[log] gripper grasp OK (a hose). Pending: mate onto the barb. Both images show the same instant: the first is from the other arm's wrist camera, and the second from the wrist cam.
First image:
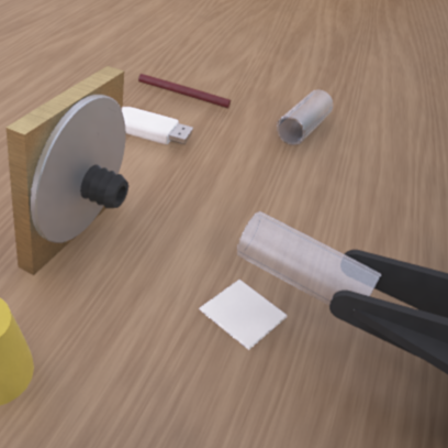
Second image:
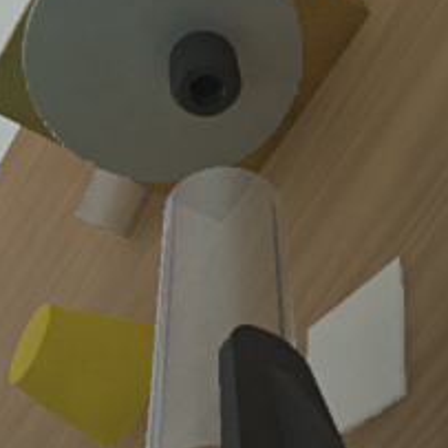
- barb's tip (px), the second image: (206, 91)
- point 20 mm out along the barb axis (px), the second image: (213, 141)
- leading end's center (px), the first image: (249, 233)
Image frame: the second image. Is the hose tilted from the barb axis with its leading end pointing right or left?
right
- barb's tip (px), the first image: (121, 194)
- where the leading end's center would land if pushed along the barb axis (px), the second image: (204, 67)
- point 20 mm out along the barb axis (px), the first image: (166, 213)
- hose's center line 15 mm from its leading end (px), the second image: (224, 284)
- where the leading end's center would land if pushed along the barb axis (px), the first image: (127, 182)
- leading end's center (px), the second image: (224, 213)
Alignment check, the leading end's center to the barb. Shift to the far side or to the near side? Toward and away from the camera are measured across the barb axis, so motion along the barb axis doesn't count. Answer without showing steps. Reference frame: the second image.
far side
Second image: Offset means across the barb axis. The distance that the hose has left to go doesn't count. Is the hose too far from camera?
No
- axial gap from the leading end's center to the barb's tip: 51.1 mm
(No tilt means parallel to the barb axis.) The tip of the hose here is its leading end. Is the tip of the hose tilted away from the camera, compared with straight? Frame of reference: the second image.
No
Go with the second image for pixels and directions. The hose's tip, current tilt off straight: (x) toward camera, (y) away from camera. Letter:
x
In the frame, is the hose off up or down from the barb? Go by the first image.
up
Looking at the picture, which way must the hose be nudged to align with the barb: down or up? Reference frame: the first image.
Down
